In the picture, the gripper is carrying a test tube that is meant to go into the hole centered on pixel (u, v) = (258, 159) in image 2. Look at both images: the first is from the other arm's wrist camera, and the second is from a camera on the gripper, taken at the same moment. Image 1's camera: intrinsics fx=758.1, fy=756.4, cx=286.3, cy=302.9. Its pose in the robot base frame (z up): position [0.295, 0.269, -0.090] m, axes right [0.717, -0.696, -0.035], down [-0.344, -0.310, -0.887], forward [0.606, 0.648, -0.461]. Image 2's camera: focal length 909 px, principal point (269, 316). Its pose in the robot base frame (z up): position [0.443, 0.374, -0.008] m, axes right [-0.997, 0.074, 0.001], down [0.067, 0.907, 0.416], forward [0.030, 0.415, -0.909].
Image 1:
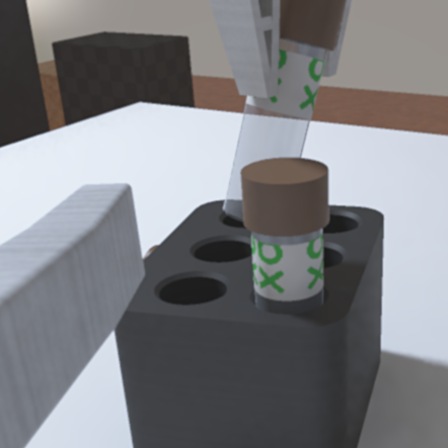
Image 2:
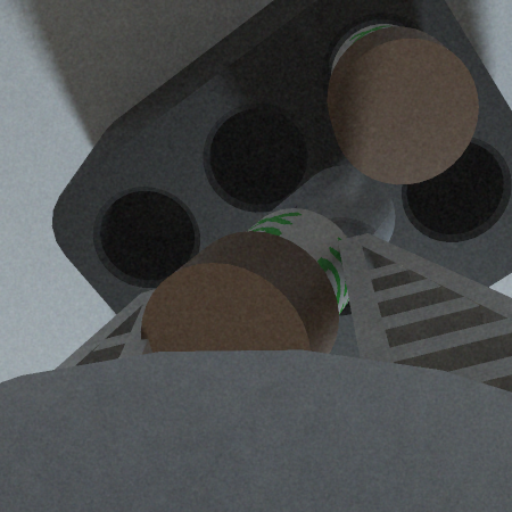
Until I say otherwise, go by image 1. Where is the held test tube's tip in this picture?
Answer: (253, 218)
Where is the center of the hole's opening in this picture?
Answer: (311, 254)
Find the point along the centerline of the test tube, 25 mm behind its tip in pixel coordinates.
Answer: (273, 134)
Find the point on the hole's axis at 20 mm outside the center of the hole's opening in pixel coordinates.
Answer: (310, 193)
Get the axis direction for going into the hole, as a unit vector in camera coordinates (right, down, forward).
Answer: [0.03, 0.89, 0.46]
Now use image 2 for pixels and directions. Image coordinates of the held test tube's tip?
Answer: (346, 214)
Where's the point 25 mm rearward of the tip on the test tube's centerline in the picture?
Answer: (310, 254)
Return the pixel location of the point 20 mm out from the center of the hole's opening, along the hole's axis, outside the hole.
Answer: (257, 188)
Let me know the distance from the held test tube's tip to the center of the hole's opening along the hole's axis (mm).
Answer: 14.6
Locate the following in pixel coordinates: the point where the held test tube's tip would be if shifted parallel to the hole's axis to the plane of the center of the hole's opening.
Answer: (340, 191)
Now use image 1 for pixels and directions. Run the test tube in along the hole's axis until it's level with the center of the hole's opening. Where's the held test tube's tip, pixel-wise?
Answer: (256, 263)
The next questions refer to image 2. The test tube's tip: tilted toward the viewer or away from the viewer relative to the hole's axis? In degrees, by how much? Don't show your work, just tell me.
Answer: 5° away
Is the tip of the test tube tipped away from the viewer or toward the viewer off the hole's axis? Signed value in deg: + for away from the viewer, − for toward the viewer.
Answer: +5
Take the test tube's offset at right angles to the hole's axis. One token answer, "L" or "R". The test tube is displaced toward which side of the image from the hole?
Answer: R
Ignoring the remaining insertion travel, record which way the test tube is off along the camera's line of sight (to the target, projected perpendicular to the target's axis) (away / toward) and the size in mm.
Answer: Away, 8.7 mm
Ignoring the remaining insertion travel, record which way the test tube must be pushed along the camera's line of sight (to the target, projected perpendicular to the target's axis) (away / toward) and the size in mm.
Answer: Toward, 8.7 mm
